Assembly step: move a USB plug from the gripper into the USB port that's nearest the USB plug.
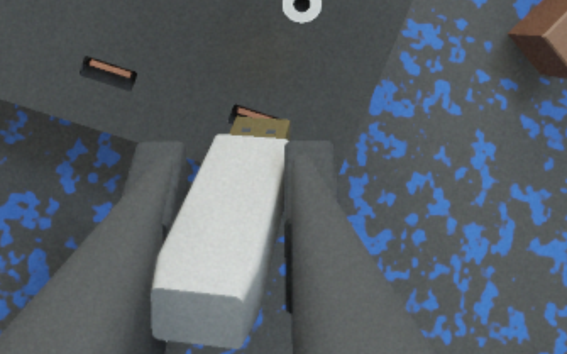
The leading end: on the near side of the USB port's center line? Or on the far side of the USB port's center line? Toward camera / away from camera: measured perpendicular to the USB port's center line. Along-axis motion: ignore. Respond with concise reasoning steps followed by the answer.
Leading end at (263, 127), USB port at (256, 121)
Gap along the axis ≈ 9.7 mm
Pushed straight in, it lands at (264, 103)
Its miss has a component of 18.7 px to the near side
Scale that way ≈ 3.87 px/mm
Offset = 18.7 / 3.87 = 4.8 mm
Answer: near side
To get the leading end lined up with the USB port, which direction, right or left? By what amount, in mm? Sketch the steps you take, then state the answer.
Leading end at (263, 127), USB port at (256, 121)
Gap along the axis ≈ 9.7 mm
Pushed straight in, it lands at (264, 103)
Its miss has a component of 7.1 px right
Scale that way ≈ 4.27 px/mm
Offset = 7.1 / 4.27 = 1.7 mm
Answer: left, 1.7 mm
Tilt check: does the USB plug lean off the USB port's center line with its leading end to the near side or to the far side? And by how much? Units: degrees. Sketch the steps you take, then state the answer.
If it were straight, the USB plug would be seen about 33° from end-on
It's seen about 30° from end-on
Its rear end leans 33 - 30 = 3° to the near side, so its leading end points to the far side
Answer: far side, 3°
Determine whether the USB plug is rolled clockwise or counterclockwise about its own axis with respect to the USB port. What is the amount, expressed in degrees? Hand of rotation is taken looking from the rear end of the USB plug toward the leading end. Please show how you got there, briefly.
Across its leading end, its midline runs from (236, 125) to (290, 129)
Matched to the USB port, that would run from (238, 116) to (288, 138)
So it's rolled about 20° counterclockwise
Answer: counterclockwise, 20°
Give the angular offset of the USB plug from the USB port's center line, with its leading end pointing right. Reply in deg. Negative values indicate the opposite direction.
9
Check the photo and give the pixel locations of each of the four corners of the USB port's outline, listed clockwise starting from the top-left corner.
(234, 103), (285, 120), (278, 139), (226, 122)
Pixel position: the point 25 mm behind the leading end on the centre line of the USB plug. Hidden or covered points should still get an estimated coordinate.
(239, 196)
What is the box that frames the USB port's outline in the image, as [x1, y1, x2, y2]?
[226, 103, 285, 139]
